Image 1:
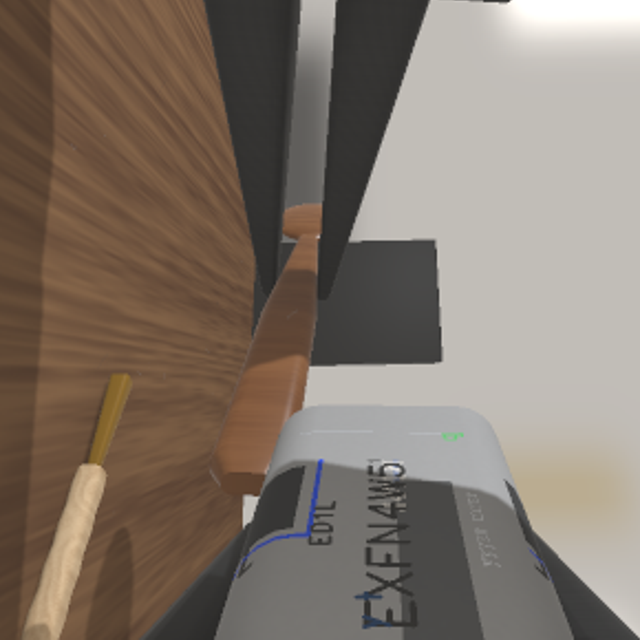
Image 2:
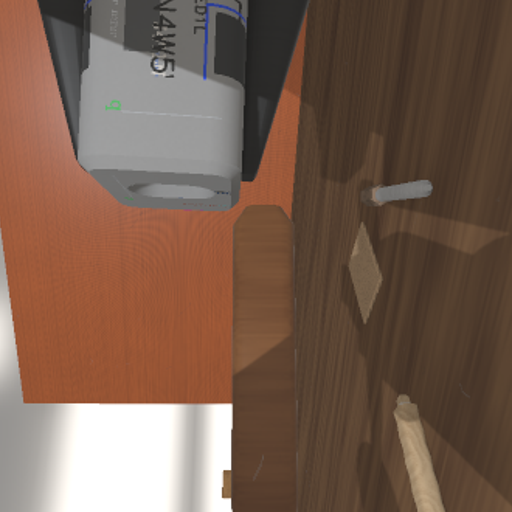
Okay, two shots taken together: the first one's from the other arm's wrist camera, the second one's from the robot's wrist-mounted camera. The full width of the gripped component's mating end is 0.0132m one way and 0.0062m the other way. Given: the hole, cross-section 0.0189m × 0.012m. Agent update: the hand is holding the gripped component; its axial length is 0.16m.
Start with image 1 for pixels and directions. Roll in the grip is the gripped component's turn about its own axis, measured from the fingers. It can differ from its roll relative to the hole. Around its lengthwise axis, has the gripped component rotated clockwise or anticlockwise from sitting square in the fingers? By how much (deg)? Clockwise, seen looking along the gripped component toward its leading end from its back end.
0°
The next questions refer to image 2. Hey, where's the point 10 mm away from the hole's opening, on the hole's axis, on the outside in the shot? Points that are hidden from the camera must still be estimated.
(170, 236)
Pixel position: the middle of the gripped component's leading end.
(263, 208)
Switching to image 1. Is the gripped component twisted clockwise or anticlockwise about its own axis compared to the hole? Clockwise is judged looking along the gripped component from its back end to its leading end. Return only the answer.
Anticlockwise
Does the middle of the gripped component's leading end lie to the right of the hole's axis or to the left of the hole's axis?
Left
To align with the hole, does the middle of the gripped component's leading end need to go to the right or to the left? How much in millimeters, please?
Right, 20.4 mm
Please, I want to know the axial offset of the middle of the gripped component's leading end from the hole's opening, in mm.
3.3 mm
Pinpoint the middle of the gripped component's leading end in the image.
(246, 484)
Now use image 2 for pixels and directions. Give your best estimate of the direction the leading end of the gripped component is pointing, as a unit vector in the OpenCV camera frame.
[0.00, -0.99, 0.17]
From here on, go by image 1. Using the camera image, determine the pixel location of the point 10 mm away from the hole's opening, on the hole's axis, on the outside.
(380, 480)
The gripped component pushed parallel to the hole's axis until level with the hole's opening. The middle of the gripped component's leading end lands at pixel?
(242, 496)
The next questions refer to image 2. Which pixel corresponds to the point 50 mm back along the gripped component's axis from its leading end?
(264, 446)
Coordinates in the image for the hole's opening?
(172, 191)
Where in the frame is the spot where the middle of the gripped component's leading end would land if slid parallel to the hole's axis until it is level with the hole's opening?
(264, 193)
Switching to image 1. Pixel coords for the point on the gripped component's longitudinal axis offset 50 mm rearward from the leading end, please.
(284, 333)
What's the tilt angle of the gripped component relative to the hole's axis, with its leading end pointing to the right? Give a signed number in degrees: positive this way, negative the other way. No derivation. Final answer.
3
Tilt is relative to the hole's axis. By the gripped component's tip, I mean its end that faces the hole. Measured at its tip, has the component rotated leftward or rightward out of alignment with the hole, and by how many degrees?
Rightward, 3°
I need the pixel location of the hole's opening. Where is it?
(381, 518)
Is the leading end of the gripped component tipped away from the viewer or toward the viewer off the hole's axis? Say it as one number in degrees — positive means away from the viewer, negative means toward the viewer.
7
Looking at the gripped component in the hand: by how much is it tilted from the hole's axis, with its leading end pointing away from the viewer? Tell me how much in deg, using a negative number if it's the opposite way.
7
